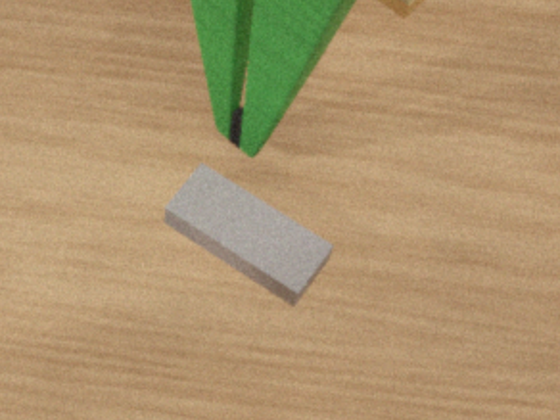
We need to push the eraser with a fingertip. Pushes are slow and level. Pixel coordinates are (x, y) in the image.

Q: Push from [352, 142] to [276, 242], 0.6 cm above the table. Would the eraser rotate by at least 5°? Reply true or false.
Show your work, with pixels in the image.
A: In the image, it goes mostly down.
The center of mass is at [247, 234].
The push's line passes right of the center of mass.
Pushing down, right of the center of mass, turns it clockwise.
Answer: true
